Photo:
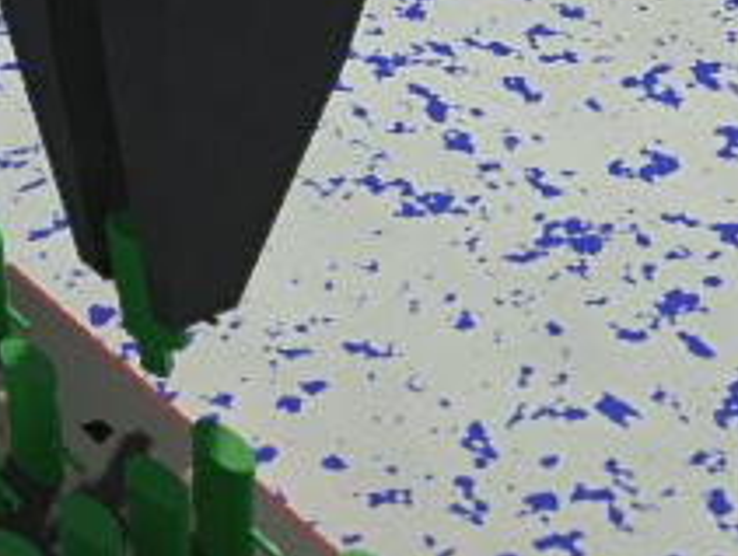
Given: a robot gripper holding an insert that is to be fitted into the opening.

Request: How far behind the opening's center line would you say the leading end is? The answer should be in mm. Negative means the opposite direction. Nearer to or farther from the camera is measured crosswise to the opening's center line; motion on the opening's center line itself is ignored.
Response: +6.9
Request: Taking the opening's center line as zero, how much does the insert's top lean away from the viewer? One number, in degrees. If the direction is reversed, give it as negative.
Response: -1
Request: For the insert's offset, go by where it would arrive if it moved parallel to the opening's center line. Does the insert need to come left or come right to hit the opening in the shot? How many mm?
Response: Left, 9.7 mm
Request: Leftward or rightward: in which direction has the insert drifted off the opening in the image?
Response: Rightward
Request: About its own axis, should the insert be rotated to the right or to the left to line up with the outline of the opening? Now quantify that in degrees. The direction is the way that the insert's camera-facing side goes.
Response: Hard to tell from this view: probably between 31 degrees left and 4 degrees right. I'd look again from closer, or from another side.
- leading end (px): [160, 369]
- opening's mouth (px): [98, 430]
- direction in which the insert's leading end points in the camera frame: [0.13, 0.69, 0.71]
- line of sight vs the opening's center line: 46 degrees
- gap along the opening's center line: 5.3 mm
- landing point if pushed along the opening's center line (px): [161, 395]
